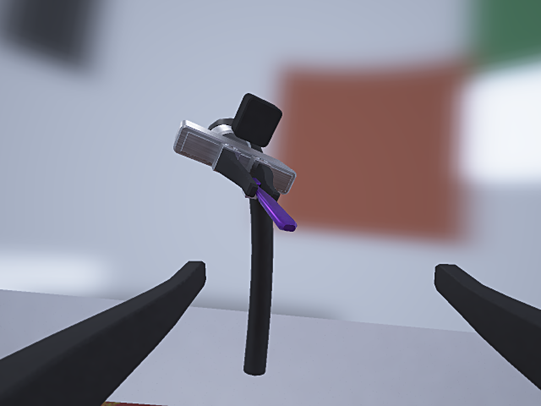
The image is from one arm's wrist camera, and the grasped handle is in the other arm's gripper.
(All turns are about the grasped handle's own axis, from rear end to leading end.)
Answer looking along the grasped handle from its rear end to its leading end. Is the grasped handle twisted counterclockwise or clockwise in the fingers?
Clockwise
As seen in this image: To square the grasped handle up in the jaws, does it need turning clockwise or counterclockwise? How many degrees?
13.3 degrees clockwise
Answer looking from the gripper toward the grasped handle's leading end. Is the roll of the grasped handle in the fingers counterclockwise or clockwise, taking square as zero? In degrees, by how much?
13.3 degrees clockwise
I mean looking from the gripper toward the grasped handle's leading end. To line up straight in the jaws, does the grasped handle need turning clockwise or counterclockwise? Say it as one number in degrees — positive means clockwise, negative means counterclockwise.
-13.3
